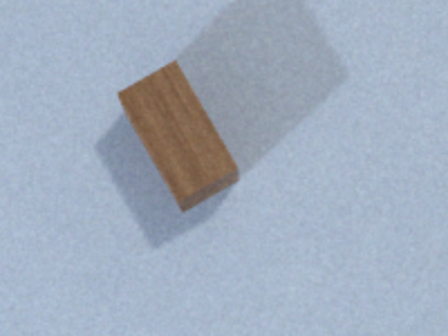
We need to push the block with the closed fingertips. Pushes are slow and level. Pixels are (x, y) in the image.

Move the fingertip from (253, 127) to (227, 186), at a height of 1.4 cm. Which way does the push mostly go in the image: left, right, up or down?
down

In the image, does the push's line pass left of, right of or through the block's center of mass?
Right of it

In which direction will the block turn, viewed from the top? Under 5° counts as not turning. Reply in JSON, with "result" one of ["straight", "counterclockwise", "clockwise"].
{"result": "clockwise"}
